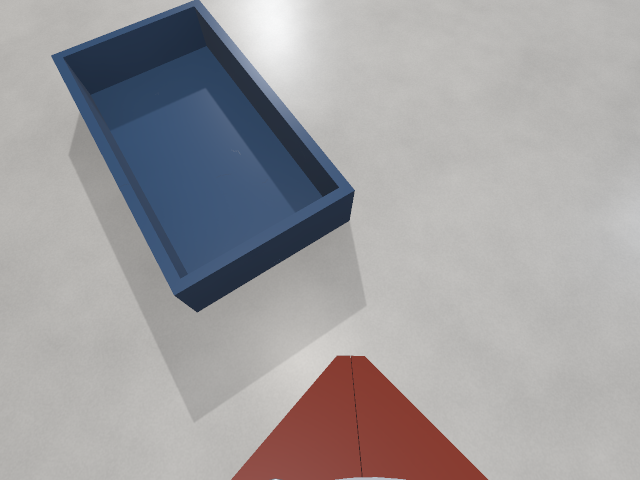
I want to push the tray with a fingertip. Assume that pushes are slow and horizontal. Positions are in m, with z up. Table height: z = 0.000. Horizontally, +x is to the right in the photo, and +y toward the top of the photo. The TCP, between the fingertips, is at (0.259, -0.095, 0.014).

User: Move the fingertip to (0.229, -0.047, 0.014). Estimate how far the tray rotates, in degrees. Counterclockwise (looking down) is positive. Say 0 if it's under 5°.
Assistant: 0

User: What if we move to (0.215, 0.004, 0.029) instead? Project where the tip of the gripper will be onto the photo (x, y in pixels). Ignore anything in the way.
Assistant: (232, 92)
